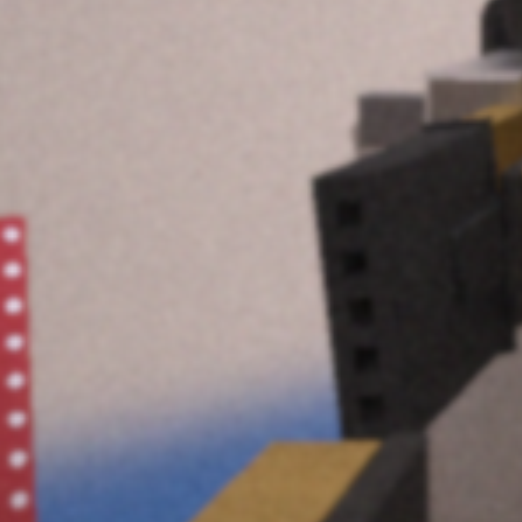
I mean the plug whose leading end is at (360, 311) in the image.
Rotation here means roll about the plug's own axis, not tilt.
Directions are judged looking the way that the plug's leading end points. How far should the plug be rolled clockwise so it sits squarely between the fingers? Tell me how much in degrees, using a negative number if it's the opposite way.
-6
